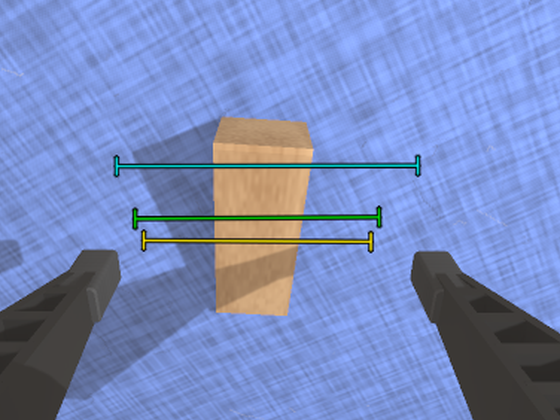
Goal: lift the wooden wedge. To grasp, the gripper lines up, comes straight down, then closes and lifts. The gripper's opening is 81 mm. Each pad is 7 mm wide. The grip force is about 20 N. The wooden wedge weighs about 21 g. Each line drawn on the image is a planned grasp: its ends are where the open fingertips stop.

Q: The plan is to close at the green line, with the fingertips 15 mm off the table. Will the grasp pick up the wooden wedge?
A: Yes
